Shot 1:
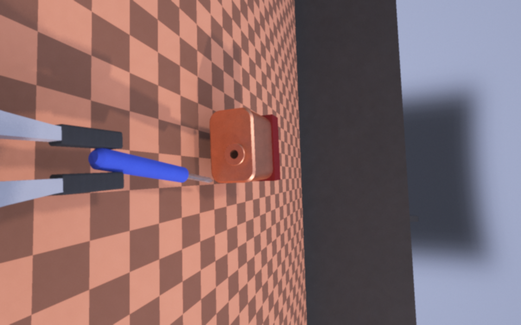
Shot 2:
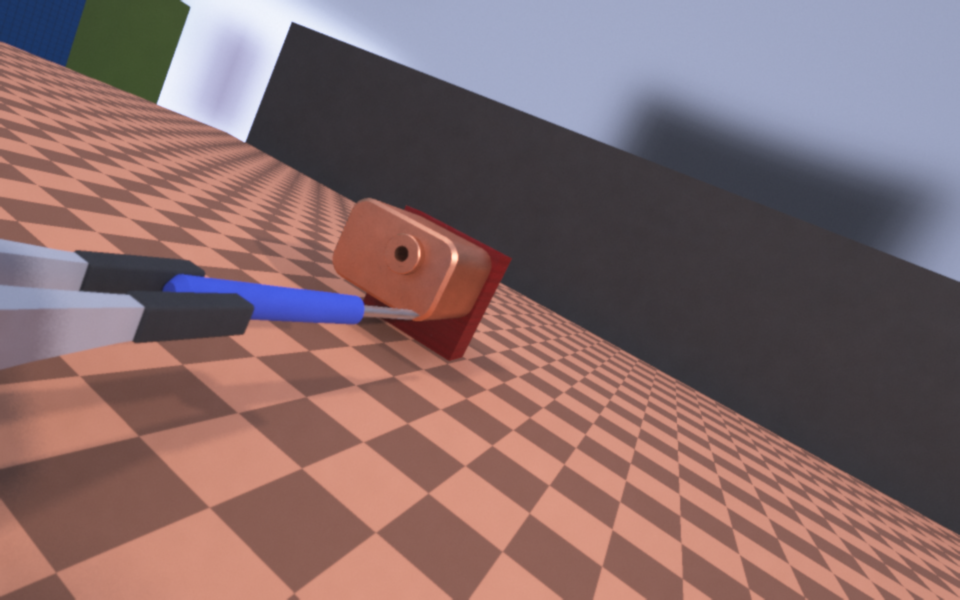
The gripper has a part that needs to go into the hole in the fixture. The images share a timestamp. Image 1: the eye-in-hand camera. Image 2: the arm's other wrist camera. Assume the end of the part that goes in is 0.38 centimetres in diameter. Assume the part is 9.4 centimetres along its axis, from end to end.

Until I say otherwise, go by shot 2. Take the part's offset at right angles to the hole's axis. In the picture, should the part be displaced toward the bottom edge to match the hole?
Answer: No

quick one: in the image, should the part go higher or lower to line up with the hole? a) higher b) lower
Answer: a

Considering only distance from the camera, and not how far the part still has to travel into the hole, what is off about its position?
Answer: It is too close to the camera

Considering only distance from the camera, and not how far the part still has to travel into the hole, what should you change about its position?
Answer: Move it farther from the camera

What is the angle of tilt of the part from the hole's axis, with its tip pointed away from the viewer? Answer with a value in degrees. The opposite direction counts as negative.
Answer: -9

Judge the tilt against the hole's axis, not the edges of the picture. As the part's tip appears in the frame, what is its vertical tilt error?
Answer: Tip tilted down

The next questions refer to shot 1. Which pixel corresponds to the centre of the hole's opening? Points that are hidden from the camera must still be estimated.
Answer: (234, 154)

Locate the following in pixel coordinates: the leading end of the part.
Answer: (213, 180)

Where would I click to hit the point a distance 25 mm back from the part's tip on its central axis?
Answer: (193, 177)

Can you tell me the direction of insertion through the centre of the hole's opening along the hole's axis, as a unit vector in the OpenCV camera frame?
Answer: [0.35, 0.00, 0.94]

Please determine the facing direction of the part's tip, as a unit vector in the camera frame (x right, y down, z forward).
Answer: [0.35, 0.17, 0.92]

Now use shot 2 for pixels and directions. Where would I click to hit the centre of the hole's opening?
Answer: (401, 253)

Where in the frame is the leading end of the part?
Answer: (419, 315)

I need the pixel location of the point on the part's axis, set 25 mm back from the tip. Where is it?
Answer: (377, 312)

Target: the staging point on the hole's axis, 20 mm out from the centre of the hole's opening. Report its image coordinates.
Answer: (373, 248)

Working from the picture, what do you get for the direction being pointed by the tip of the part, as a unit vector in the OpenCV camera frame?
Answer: [0.48, 0.08, 0.87]

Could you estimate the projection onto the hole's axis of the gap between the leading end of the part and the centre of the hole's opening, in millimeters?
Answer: 0

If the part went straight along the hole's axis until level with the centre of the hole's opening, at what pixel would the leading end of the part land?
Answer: (419, 315)

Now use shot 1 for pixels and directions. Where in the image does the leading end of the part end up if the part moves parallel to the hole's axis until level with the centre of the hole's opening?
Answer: (213, 180)
